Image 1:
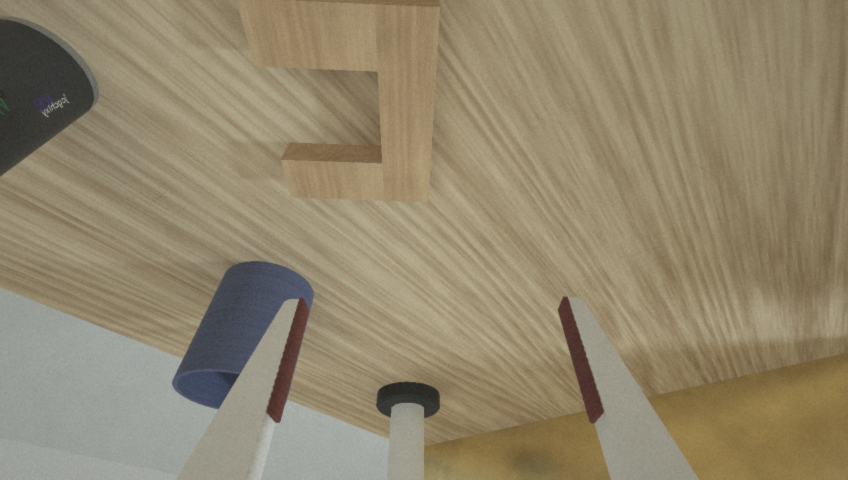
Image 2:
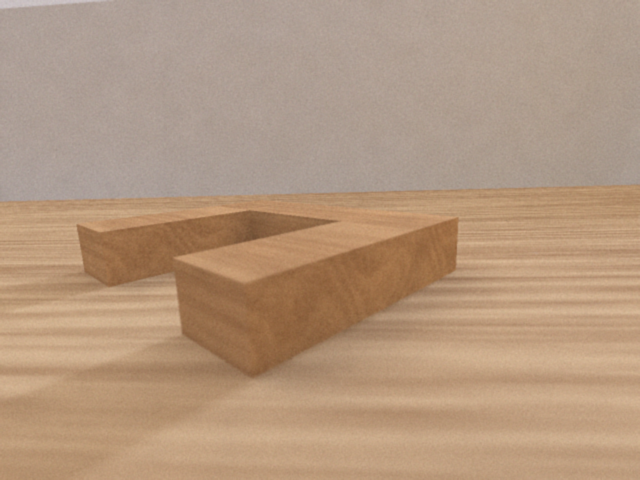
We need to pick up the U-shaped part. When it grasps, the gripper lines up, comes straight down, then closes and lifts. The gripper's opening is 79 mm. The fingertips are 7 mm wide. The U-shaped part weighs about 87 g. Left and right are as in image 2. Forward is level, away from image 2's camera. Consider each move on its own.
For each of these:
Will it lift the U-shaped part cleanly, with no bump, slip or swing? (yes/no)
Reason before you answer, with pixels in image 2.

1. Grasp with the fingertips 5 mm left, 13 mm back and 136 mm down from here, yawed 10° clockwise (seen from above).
Open fingertips: (230, 242) and (371, 216)
Their height above the table: 12 mm
Way in: clear.
The fingers overlap it by 8 mm from their tips.
Width at the pads: 30 mm
Once gripped, the pads press on it about 5° from head-on.
Weight: about 87 g
Center of mass: (274, 242), 24 mm horizontally from the middle of where it's gripped
The pads can hold that.
Answer: yes

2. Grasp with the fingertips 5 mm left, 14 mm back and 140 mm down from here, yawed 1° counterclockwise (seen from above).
Open fingertips: (243, 255) and (362, 222)
Their height above the table: 8 mm
Way in: clear.
The fingers overlap it by 12 mm from their tips.
Width at the pads: 30 mm
Once gripped, the pads press on it head-on.
Weight: about 87 g
Center of mass: (274, 242), 24 mm horizontally from the middle of where it's gripped
The pads can hold that.
Answer: yes

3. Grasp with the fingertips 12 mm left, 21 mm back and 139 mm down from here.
Open fingertips: (216, 258) and (349, 224)
Their height above the table: 9 mm
Way in: clear.
The fingers overlap it by 11 mm from their tips.
Width at the pads: 29 mm
Once gripped, the pads press on it head-on.
Weight: about 87 g
Center of mass: (274, 242), 24 mm horizontally from the middle of where it's gripped
The pads can hold that.
Answer: yes

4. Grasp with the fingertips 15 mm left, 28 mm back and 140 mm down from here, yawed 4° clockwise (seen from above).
Open fingertips: (198, 266) and (349, 229)
Their height above the table: 8 mm
Way in: clear.
The fingers overlap it by 12 mm from their tips.
Width at the pads: 29 mm
Once gripped, the pads press on it head-on.
Weight: about 87 g
Center of mass: (274, 242), 25 mm horizontally from the middle of where it's gripped
The pads can hold that.
Answer: yes

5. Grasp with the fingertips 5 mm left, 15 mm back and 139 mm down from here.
Open fingertips: (241, 254) and (362, 222)
Their height above the table: 9 mm
Way in: clear.
The fingers overlap it by 11 mm from their tips.
Width at the pads: 29 mm
Once gripped, the pads press on it head-on.
Weight: about 87 g
Center of mass: (274, 242), 25 mm horizontally from the middle of where it's gripped
The pads can hold that.
Answer: yes

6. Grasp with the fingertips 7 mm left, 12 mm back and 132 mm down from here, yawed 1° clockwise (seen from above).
Open fingertips: (236, 233) and (359, 207)
Their height above the table: 16 mm
Way in: clear.
The fingers overlap it by 4 mm from their tips.
Width at the pads: 29 mm
Once gripped, the pads press on it head-on.
Weight: about 87 g
Center of mass: (274, 242), 24 mm horizontally from the middle of where it's gripped
The pads can hold that.
Answer: yes
